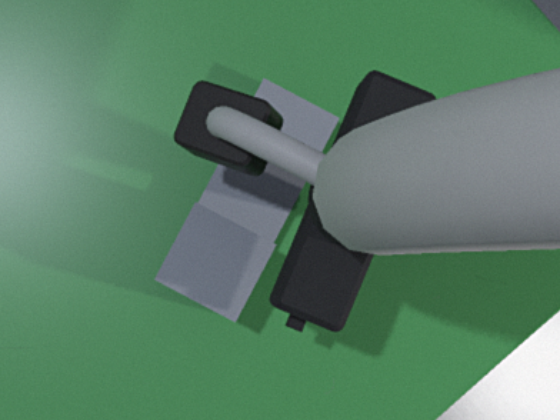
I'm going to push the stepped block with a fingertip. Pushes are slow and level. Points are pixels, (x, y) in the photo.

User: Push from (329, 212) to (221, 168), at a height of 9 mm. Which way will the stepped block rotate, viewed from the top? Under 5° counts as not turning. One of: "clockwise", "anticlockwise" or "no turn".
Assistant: anticlockwise
